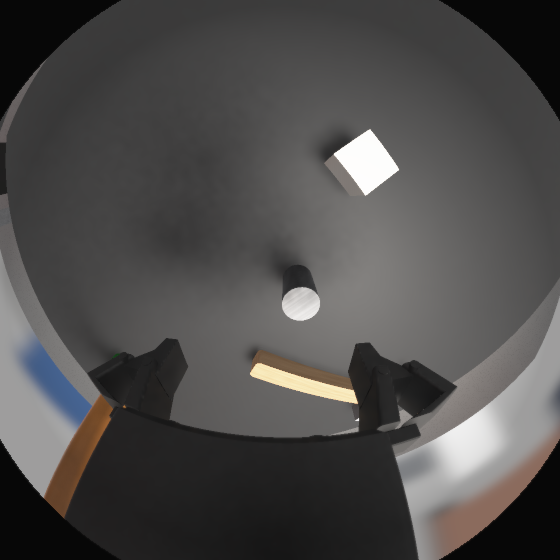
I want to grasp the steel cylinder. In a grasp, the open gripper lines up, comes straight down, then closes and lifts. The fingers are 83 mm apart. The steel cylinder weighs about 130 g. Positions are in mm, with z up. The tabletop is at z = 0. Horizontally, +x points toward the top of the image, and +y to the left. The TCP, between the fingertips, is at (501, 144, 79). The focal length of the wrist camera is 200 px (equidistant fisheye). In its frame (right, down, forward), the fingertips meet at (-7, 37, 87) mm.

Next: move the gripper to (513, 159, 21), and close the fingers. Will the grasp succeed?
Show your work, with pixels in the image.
Open fingertips: (194, 285) and (310, 285)
Their height above the table: 21 mm
Way in: a finger hits the steel cylinder at (312, 312).
Answer: No

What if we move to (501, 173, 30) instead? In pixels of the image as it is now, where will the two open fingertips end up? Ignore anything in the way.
(177, 305) and (290, 307)

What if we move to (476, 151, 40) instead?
(205, 342) and (321, 345)
